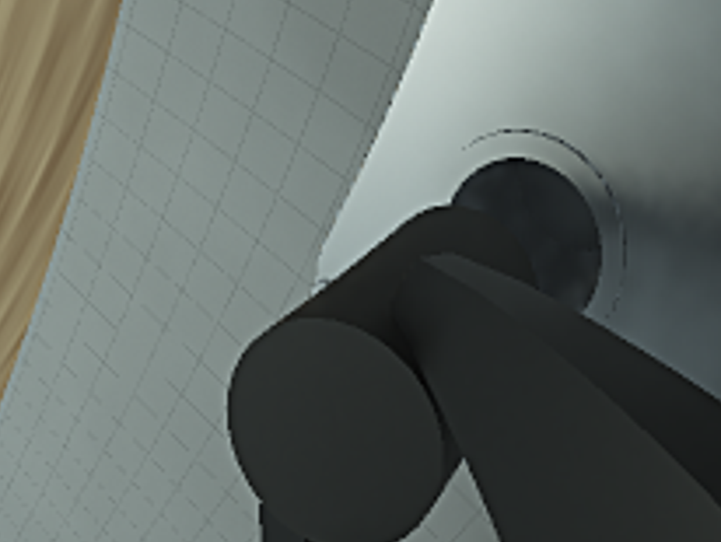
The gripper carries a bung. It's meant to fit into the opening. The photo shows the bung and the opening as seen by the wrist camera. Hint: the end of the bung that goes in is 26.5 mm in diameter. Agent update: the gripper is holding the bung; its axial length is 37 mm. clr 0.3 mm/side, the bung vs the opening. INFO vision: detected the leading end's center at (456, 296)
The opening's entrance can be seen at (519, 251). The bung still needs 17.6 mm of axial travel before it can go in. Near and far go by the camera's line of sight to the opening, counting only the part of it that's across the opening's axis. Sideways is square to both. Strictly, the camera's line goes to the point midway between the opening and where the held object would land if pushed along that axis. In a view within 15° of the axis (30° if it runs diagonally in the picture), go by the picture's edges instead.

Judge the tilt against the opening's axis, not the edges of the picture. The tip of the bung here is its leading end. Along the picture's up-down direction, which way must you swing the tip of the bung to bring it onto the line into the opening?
Downward

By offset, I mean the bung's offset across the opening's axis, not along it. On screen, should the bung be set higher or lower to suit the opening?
lower

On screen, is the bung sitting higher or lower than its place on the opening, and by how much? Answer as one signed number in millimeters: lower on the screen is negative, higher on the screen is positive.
+2 mm

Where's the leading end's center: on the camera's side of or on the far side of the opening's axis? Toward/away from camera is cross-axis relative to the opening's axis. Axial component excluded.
Far side

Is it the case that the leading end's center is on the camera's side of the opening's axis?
No
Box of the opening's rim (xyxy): [442, 157, 601, 341]
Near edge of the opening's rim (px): (575, 186)
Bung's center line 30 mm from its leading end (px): (359, 408)
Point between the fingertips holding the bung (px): (346, 389)
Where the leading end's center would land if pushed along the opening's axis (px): (501, 249)
